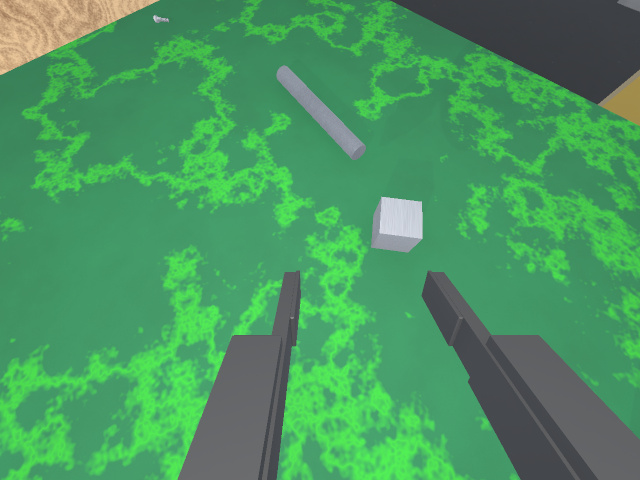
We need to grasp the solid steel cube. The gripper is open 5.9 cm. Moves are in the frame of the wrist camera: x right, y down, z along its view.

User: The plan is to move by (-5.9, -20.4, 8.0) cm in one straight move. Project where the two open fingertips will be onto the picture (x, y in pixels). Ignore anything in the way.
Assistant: (235, 12) and (308, 12)

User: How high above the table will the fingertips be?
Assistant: 8.6 cm

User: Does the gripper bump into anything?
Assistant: No
